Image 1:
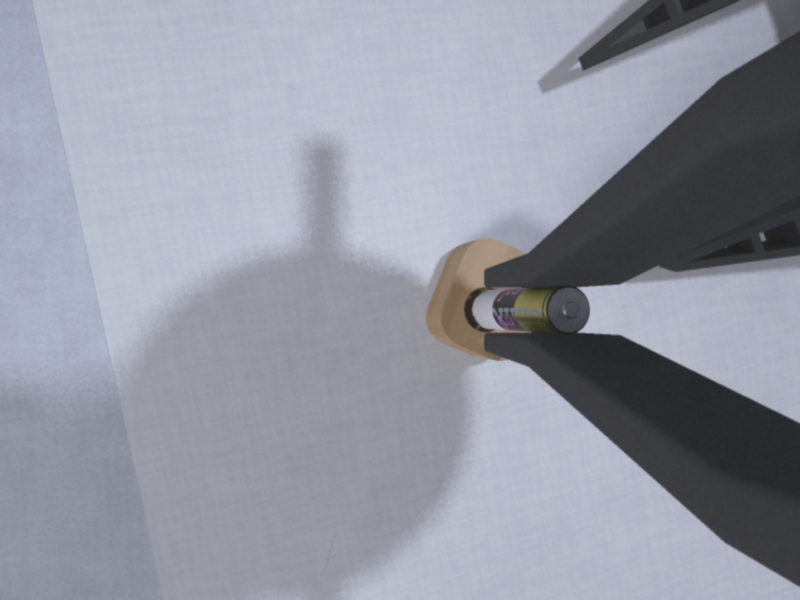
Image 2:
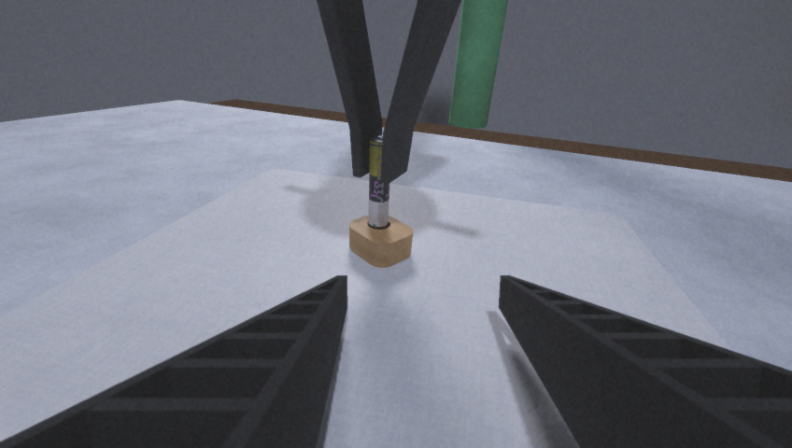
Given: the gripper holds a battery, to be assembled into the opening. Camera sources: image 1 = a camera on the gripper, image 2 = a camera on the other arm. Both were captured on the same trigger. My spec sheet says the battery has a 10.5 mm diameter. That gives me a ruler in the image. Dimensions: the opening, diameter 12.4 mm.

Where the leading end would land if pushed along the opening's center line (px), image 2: [378, 224]
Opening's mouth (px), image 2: [378, 223]
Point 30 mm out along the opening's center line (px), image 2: [380, 169]
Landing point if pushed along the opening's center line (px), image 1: [488, 309]

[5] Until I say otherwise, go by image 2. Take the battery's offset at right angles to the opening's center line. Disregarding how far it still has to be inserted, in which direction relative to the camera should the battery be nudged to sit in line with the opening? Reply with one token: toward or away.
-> away
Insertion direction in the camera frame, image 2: [-0.05, 0.89, 0.46]
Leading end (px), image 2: [378, 222]
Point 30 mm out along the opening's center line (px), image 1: [534, 309]
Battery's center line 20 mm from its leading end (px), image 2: [379, 187]
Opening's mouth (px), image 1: [485, 309]
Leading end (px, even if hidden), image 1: [490, 309]
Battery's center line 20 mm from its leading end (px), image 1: [521, 309]
